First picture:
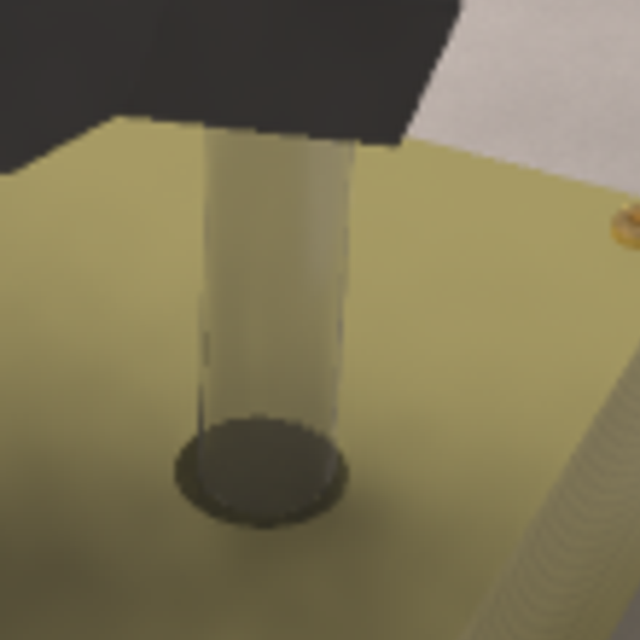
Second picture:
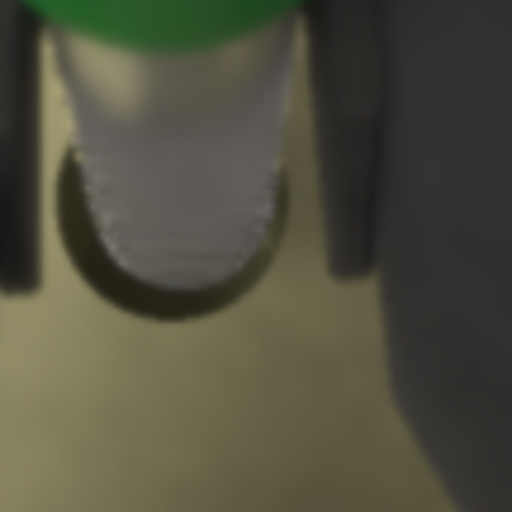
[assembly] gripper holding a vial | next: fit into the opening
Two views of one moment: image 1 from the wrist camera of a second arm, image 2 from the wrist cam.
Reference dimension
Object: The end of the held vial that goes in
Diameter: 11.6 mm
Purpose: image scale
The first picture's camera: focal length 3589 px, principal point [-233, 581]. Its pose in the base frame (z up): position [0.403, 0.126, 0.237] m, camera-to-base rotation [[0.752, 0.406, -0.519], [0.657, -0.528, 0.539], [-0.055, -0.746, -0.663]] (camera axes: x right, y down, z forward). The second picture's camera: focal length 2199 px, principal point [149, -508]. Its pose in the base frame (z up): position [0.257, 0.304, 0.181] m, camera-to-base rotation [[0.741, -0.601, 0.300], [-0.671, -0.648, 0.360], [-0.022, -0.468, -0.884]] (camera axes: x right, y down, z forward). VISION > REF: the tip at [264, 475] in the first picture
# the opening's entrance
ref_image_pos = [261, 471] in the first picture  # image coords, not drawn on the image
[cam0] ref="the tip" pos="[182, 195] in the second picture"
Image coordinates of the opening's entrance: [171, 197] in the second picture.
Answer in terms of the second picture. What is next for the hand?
It's lined up and straight, so guide it straight in.
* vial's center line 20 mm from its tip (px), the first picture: [273, 287]
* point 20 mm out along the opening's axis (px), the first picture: [270, 284]
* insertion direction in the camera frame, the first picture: [0.06, 0.75, 0.66]
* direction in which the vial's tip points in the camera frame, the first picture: [0.06, 0.75, 0.66]
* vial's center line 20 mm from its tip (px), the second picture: [178, 127]
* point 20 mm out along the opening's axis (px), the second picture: [166, 130]
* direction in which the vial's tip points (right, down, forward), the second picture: [0.02, 0.47, 0.88]
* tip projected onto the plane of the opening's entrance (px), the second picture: [182, 195]
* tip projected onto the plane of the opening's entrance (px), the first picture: [264, 476]
